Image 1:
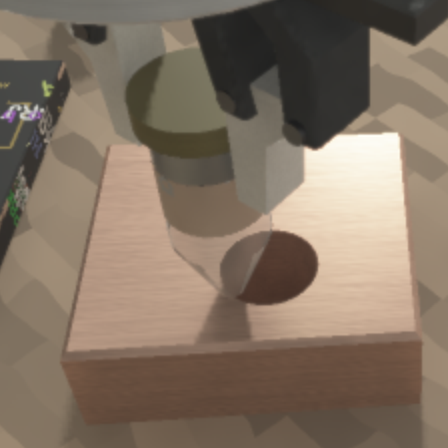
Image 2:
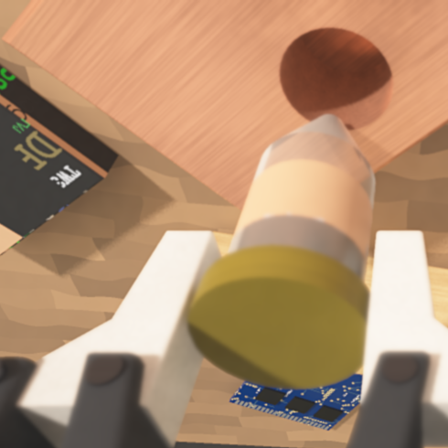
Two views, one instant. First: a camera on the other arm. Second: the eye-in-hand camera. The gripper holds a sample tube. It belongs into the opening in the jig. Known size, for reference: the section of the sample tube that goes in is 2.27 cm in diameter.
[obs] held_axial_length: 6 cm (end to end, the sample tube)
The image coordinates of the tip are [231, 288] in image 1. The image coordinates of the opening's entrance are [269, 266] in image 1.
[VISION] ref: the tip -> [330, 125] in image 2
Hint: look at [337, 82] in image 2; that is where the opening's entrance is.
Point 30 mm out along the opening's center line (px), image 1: [256, 177]
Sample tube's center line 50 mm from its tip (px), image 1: [203, 126]
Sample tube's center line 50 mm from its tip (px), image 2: [292, 290]
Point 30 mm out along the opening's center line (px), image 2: [319, 169]
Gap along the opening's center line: 0.02 cm
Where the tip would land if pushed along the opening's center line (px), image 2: [330, 125]
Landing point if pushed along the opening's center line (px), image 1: [231, 289]
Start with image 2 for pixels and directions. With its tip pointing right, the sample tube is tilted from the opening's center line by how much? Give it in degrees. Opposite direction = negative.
1.0
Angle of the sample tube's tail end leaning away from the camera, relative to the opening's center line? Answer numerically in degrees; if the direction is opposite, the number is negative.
-1.0
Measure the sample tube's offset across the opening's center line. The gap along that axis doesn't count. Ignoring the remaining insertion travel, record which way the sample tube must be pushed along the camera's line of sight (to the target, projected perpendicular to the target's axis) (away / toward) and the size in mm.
Toward, 10.7 mm
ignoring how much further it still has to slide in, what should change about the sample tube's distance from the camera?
make it closer
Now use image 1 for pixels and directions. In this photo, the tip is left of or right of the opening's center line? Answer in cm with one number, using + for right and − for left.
-0.96
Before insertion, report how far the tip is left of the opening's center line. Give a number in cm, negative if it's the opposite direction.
0.96
